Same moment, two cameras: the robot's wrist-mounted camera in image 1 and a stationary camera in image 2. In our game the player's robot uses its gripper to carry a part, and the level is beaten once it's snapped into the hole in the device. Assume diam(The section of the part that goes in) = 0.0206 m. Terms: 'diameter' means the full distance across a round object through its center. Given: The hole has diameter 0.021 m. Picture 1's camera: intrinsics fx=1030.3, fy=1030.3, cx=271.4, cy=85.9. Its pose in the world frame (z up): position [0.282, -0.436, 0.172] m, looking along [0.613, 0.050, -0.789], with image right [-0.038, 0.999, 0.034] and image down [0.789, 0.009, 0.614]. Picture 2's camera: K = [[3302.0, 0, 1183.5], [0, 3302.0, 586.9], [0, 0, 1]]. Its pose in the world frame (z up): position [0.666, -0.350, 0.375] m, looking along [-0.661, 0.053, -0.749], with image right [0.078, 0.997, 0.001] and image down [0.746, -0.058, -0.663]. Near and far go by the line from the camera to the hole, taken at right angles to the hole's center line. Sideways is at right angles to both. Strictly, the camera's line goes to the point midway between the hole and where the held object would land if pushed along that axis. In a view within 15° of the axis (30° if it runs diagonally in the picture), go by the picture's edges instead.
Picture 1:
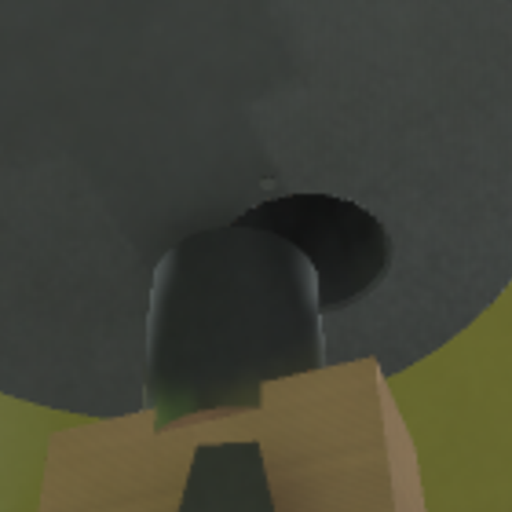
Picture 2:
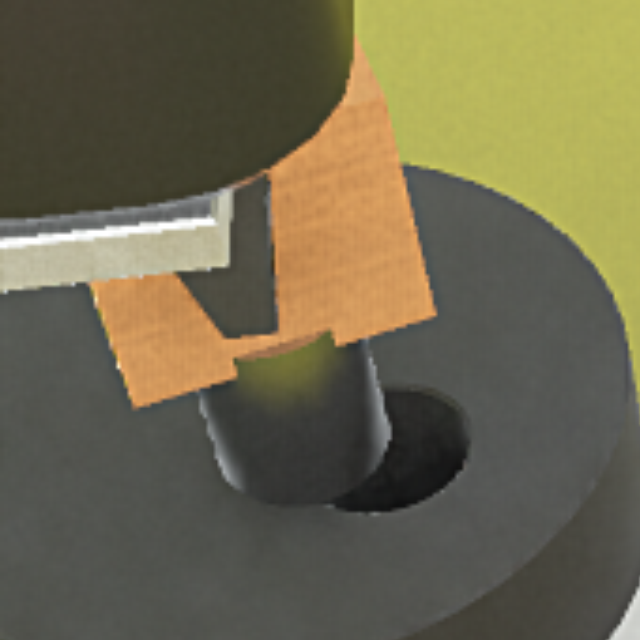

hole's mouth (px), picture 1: (304, 257)
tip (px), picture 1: (234, 282)
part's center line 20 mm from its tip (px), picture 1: (235, 422)
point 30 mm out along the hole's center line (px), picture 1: (321, 476)
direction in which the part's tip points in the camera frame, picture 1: [-0.03, -0.61, 0.79]
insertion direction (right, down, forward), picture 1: [-0.03, -0.61, 0.79]
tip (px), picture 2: (305, 447)
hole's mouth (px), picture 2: (382, 446)
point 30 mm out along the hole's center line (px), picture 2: (335, 267)
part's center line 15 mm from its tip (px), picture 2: (280, 359)
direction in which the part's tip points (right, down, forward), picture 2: [0.00, 0.66, 0.75]
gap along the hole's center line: 2 mm
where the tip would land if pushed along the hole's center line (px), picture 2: (309, 461)
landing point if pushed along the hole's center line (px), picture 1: (234, 267)
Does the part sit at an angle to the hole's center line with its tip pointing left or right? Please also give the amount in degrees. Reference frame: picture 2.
0°
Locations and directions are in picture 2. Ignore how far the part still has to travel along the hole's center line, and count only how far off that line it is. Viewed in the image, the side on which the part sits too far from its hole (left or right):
Left
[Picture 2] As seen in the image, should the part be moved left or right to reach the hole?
Right
